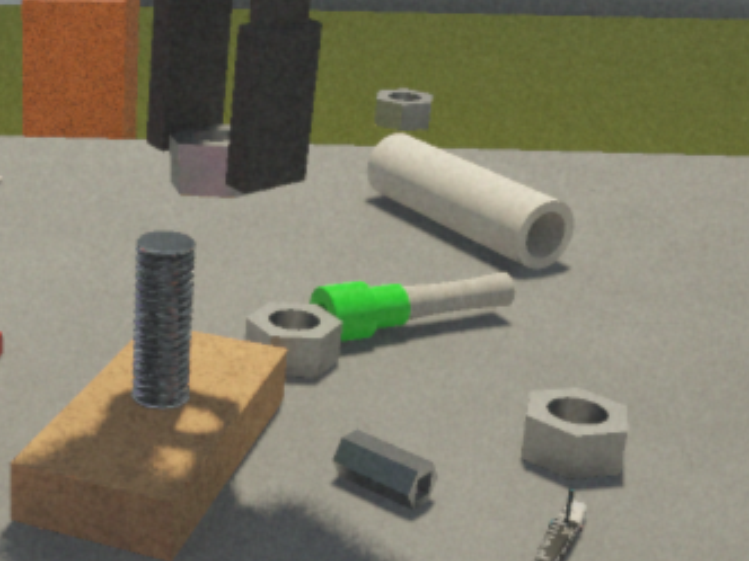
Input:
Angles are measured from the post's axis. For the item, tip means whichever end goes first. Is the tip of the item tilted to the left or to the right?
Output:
The tip is tilted to the right.
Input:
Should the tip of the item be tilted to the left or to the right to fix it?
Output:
The tip should be tilted to the left.
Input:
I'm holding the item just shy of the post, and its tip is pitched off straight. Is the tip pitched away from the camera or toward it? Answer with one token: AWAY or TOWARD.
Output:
TOWARD
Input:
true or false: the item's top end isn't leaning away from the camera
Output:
false
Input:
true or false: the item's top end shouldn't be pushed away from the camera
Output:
true
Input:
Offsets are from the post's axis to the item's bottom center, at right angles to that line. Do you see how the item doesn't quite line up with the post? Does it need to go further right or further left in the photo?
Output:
It needs to go further left.
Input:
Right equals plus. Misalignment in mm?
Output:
14.3 mm
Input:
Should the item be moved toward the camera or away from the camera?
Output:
toward the camera
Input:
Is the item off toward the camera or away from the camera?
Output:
away from the camera
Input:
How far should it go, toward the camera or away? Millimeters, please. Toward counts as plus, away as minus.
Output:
+15.0 mm
